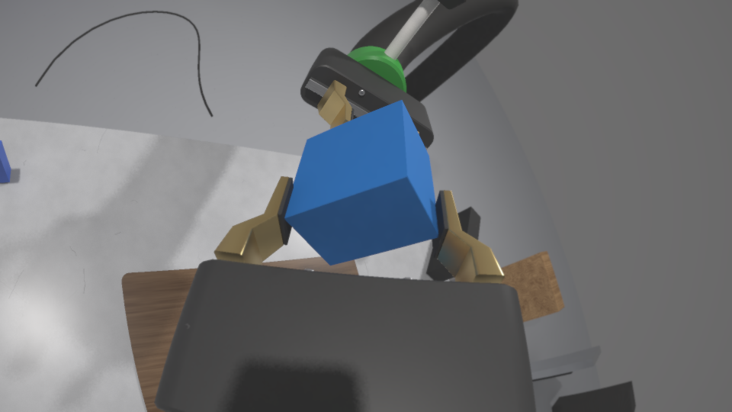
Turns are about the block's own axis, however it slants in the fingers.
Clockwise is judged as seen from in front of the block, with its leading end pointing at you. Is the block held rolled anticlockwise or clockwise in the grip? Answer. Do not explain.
clockwise
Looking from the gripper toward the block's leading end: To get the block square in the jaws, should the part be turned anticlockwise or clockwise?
clockwise
